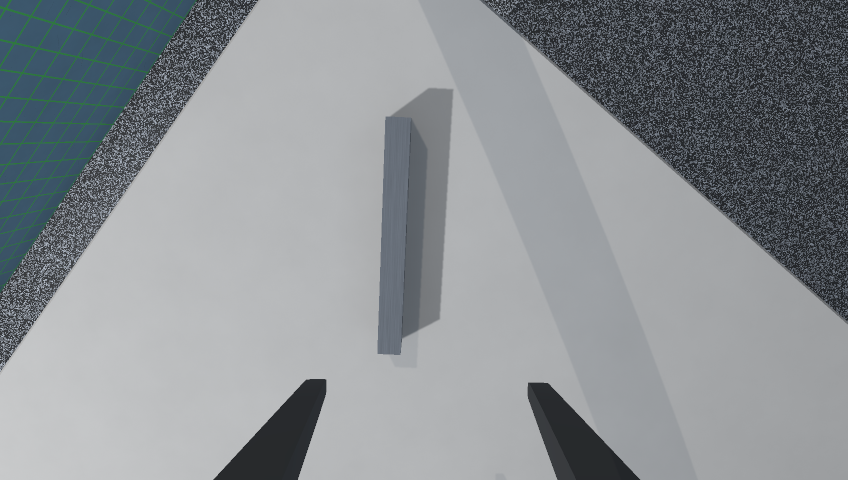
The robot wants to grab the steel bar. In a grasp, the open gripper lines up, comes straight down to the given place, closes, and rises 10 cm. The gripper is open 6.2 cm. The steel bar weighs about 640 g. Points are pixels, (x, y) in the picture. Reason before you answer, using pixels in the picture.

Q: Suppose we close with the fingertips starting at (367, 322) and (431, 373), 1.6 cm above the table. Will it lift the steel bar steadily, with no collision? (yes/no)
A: Way in: clear.
The fingers overlap it by 1.3 cm from their tips.
They meet a corner or a slope.
That's too steep for friction to hold.
Answer: no
